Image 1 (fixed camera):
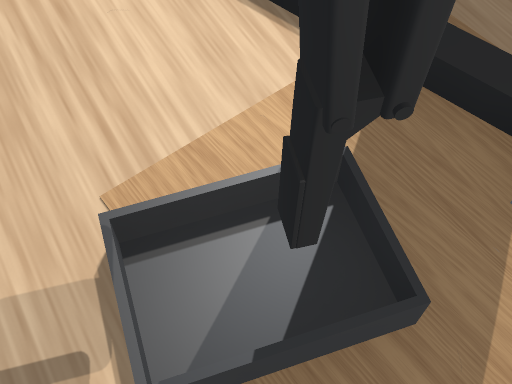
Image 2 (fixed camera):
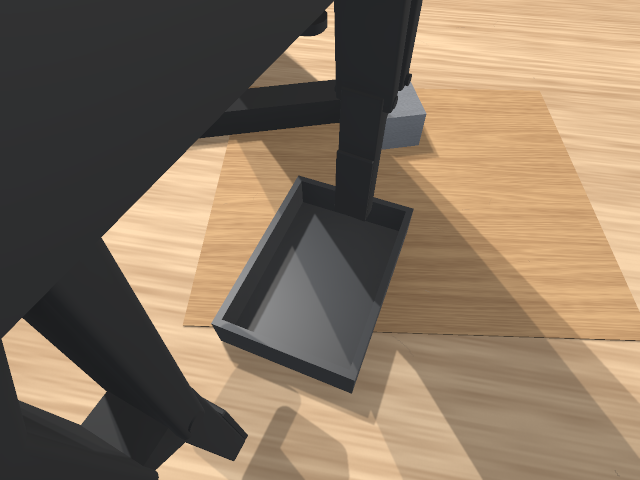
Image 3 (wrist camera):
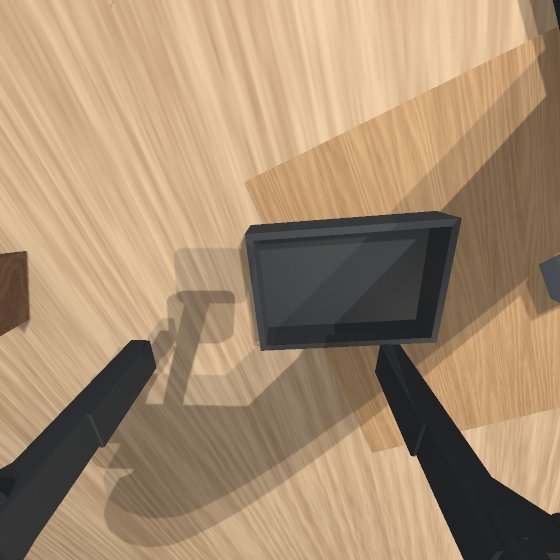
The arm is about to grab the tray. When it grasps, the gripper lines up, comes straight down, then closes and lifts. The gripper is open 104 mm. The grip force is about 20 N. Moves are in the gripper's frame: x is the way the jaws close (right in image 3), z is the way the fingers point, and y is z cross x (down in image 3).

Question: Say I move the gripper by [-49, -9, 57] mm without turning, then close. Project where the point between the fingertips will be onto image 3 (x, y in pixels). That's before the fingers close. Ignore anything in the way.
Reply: [197, 286]

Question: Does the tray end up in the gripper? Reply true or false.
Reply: true

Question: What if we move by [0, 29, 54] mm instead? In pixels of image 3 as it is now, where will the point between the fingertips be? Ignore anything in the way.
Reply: [271, 336]

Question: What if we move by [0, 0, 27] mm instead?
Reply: [268, 323]

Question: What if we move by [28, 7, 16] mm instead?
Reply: [320, 348]

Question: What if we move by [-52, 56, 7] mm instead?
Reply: [178, 423]

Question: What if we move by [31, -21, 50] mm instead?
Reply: [321, 273]

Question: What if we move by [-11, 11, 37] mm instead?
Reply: [251, 328]

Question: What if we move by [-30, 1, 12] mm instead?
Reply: [208, 340]

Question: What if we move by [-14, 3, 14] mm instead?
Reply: [240, 341]
